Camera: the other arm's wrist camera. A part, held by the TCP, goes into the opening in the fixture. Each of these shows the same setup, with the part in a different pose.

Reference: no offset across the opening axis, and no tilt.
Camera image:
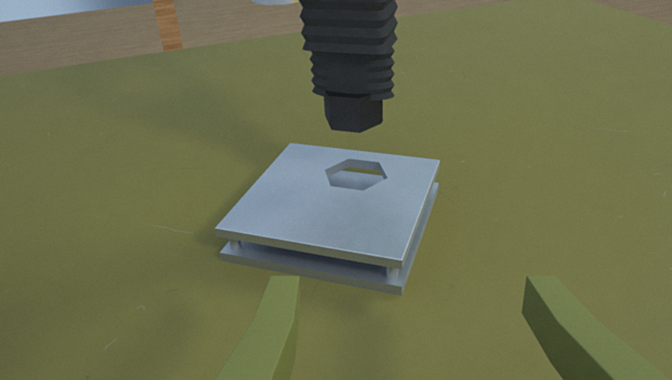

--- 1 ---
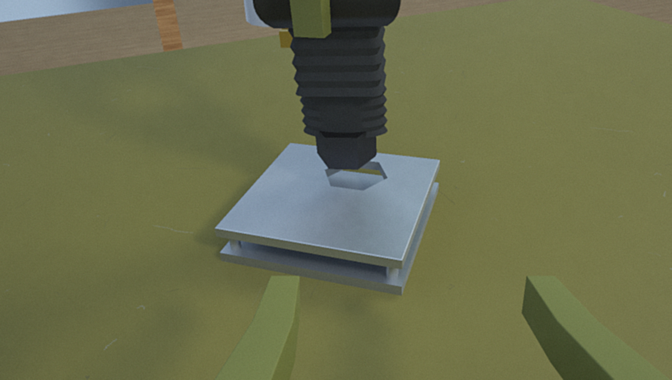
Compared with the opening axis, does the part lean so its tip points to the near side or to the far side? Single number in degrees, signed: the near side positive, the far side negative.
-2.6
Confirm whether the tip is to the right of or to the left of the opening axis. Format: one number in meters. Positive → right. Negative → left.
-0.004
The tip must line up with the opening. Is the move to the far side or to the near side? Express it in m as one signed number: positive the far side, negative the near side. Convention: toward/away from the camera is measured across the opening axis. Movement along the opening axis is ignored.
+0.007
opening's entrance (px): (355, 173)
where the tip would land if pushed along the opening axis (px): (348, 181)

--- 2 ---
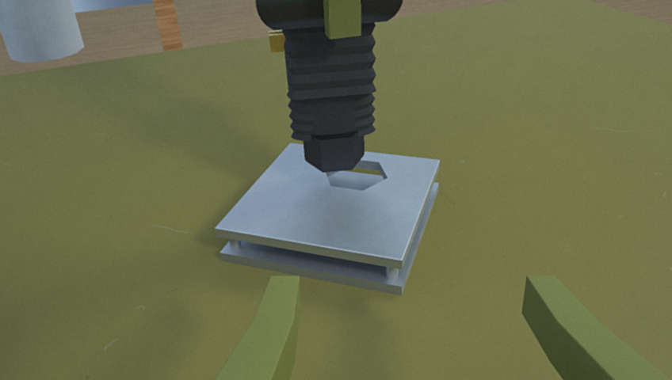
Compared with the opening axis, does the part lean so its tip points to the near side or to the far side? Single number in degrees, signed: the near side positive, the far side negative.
-0.2
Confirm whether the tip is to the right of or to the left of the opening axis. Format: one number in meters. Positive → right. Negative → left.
-0.010
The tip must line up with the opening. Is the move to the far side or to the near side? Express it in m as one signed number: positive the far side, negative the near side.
+0.008
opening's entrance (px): (355, 173)
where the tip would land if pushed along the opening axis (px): (336, 182)

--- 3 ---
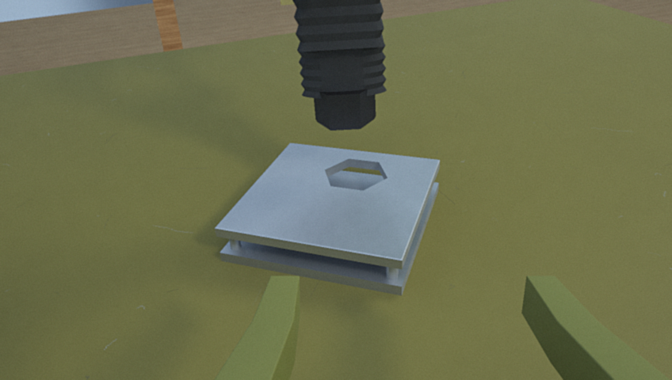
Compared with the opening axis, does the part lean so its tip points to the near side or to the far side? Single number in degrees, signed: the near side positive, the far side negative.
+3.7
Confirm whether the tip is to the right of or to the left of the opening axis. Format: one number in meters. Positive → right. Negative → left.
-0.004
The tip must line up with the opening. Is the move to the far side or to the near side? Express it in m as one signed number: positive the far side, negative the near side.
-0.001
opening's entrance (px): (355, 173)
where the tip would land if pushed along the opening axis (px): (348, 172)

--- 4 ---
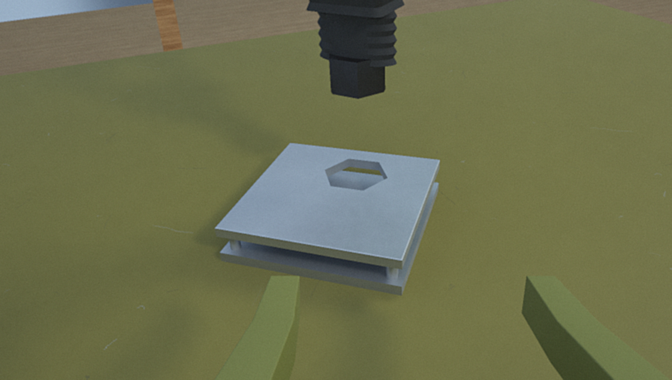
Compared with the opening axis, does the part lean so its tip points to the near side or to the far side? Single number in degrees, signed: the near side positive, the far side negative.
0.0
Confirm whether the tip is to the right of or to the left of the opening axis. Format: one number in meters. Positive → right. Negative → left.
+0.003
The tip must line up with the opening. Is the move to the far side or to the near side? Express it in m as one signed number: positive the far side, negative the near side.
-0.006
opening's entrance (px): (355, 173)
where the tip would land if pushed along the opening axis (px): (360, 167)
